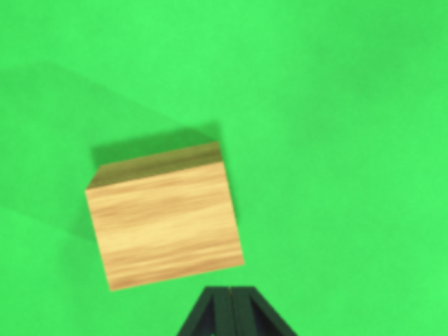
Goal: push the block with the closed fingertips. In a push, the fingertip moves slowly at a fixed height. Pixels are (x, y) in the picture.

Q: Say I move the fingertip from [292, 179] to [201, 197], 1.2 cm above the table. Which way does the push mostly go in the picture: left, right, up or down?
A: left

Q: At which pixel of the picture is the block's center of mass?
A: [167, 211]

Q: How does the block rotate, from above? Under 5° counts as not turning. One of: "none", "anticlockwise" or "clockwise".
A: none
